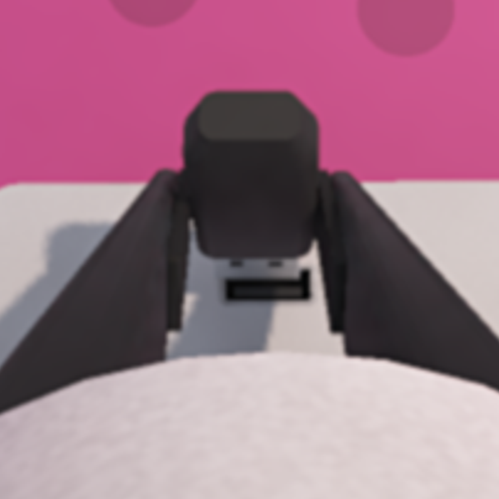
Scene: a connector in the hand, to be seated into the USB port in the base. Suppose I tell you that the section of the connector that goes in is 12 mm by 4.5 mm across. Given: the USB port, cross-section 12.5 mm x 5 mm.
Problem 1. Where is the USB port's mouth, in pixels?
[268, 284]
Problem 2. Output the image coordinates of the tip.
[256, 263]
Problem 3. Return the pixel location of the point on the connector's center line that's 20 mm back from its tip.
[253, 204]
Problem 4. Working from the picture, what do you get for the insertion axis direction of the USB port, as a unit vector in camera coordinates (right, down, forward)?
[0.04, 0.49, 0.87]
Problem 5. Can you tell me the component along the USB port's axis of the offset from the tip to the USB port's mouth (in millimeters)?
3.7
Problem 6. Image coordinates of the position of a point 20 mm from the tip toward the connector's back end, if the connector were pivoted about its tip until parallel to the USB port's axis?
[253, 205]
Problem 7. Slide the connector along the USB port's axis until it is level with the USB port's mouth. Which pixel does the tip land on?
[257, 273]
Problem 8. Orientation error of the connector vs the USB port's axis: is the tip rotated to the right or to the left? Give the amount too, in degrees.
0°
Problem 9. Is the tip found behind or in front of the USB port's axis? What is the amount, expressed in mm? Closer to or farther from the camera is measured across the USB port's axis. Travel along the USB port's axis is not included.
1.8 mm behind
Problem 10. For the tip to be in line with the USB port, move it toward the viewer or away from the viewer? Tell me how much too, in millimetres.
1.8 mm toward
